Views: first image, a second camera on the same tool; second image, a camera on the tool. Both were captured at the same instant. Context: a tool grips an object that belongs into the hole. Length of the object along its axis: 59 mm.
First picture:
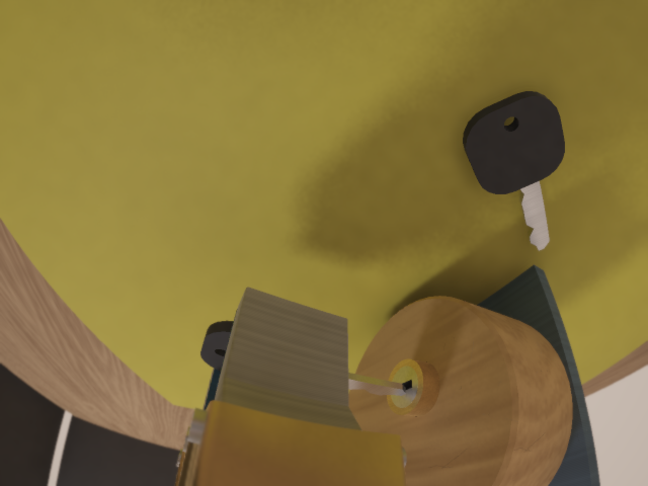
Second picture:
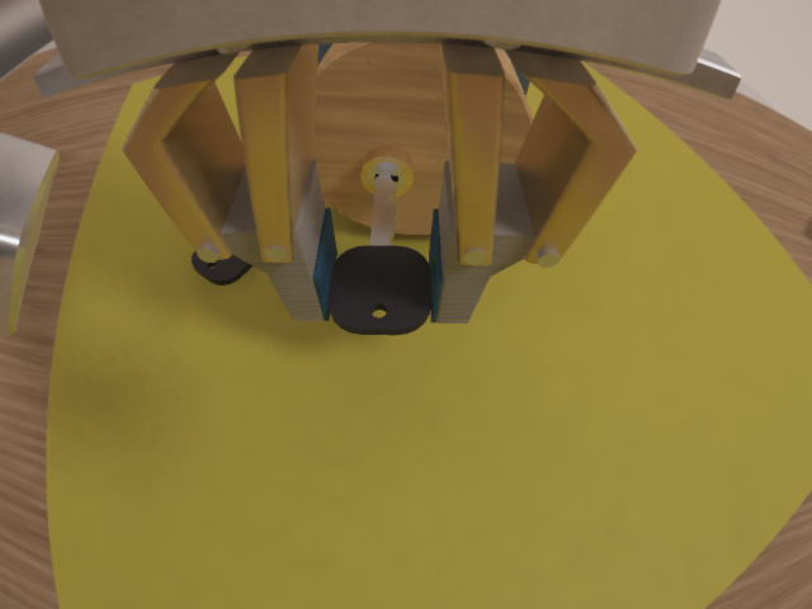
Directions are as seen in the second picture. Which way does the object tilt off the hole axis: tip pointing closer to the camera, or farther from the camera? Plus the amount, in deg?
Closer, 3°
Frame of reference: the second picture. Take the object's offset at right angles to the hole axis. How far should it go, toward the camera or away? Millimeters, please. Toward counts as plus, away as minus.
-1.6 mm
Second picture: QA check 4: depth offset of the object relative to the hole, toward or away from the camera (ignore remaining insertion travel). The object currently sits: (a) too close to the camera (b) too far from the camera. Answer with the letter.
a
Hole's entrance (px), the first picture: [403, 386]
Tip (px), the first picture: [403, 391]
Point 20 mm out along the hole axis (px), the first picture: [346, 377]
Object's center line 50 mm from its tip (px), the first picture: [236, 351]
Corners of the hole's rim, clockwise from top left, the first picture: [395, 386], [411, 379], [412, 387], [396, 394]
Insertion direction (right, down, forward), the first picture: [0.89, 0.33, 0.32]
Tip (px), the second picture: [386, 174]
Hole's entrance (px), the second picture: [386, 177]
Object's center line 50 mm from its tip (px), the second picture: [379, 302]
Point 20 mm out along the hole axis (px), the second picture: [380, 217]
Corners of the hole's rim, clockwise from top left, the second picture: [375, 173], [398, 175], [398, 182], [375, 180]
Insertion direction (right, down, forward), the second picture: [0.06, -0.81, 0.58]
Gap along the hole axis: 0.3 mm
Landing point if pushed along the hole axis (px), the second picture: [386, 174]
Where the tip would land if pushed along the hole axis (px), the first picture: [404, 391]
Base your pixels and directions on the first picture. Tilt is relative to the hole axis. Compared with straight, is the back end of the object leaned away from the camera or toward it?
Away from the camera
